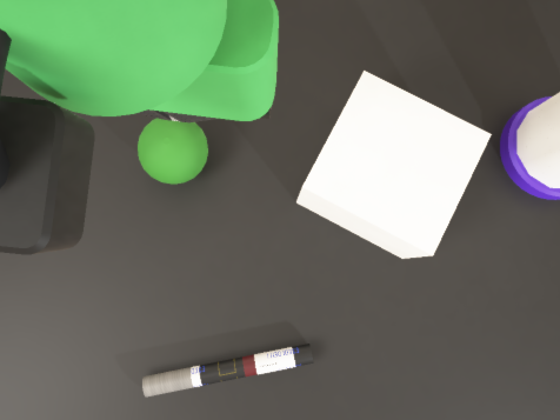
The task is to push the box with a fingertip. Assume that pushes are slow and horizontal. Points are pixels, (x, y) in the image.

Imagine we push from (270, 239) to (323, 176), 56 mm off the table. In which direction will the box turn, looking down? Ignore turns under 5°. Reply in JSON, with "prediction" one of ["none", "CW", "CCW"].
{"prediction": "CW"}
